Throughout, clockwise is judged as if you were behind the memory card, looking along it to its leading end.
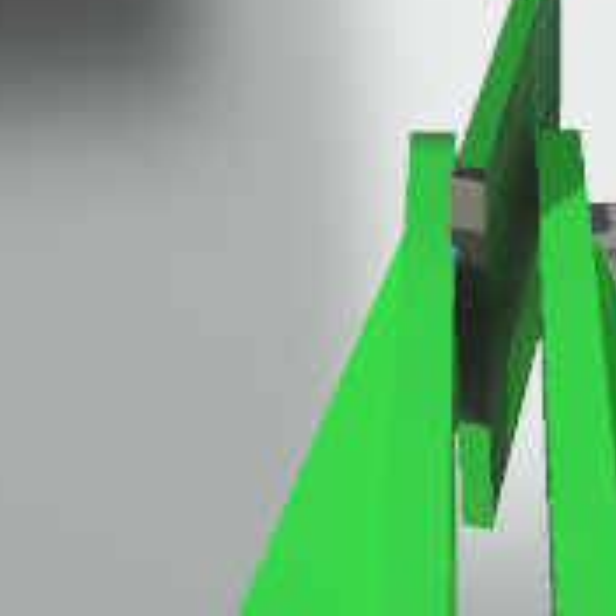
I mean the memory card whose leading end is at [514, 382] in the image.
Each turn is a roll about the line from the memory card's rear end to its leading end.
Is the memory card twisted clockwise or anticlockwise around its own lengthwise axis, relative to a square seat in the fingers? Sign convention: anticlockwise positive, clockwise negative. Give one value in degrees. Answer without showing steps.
-13
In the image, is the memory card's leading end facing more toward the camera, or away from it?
away
